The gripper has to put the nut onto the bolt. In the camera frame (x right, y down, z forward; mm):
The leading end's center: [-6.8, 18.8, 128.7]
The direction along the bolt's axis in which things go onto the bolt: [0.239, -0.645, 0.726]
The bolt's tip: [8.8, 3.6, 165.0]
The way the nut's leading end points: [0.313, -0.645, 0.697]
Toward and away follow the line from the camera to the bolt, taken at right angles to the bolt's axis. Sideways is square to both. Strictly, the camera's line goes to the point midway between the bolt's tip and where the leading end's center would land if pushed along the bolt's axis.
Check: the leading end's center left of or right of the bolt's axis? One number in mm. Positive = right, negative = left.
-9

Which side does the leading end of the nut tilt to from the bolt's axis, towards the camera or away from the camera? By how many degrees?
Towards, 2°

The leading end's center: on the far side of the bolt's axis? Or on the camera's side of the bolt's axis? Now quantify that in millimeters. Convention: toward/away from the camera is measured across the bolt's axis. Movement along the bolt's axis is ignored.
Camera's side, 11 mm

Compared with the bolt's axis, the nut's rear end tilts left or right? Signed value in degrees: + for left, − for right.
+4
